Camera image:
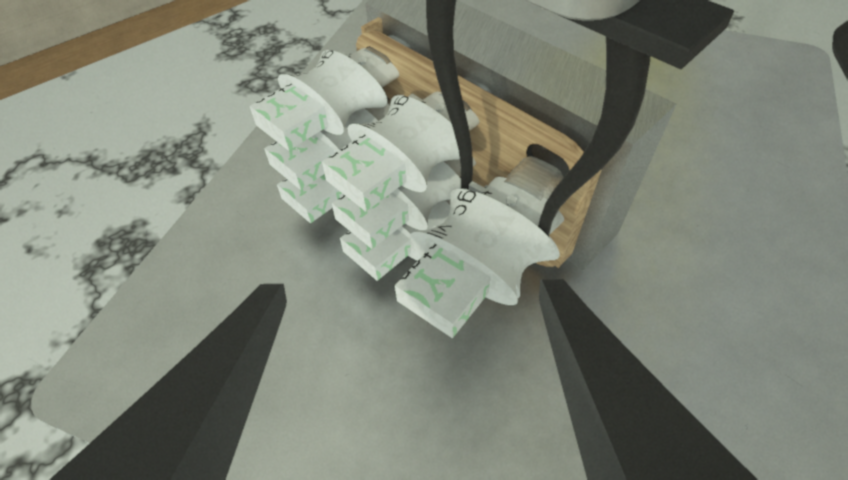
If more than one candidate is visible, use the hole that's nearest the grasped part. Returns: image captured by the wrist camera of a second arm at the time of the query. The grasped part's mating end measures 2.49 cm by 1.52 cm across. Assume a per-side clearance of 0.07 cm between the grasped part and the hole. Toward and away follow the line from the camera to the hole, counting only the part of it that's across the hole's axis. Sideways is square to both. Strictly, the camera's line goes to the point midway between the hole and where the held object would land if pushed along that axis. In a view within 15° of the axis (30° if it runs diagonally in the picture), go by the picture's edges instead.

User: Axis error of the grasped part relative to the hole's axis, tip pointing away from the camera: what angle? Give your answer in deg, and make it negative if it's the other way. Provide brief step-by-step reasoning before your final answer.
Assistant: If it were straight, the grasped part would be seen about 51° from end-on
It's seen about 49° from end-on
Its tail end leans 51 - 49 = 2° closer to the camera, so its tip points farther from the camera
Answer: 2
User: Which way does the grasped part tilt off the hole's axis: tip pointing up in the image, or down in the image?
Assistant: up
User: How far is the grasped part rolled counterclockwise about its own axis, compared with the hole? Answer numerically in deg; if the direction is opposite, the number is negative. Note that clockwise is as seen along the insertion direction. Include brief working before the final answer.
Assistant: Across its tip, its midline runs from [523, 162] to [563, 182]
Matched to the hole, that would run from [523, 162] to [563, 182]
So it's rolled about 0°
Answer: 0
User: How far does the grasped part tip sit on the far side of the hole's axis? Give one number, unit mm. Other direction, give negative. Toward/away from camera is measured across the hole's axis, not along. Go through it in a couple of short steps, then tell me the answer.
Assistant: Tip at [542, 172], hole at [547, 162]
Gap along the axis ≈ 1.6 mm
Pushed straight in, it lands at [544, 170]
Its miss has a component of 7.1 px farther from the camera
Scale that way ≈ 1.33 px/mm
Offset = 7.1 / 1.33 = 5.3 mm
Answer: 5.3
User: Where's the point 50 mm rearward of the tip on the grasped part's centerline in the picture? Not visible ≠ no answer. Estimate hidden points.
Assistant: [487, 236]
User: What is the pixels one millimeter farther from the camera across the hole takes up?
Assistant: 1.4
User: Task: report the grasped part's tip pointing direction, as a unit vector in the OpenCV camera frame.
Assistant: [0.61, -0.65, 0.45]
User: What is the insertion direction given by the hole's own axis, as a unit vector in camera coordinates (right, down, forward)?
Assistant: [0.70, -0.58, 0.42]
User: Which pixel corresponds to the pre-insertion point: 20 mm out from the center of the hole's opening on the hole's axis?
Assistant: [522, 184]
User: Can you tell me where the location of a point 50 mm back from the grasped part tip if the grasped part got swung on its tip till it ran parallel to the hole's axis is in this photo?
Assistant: [477, 228]
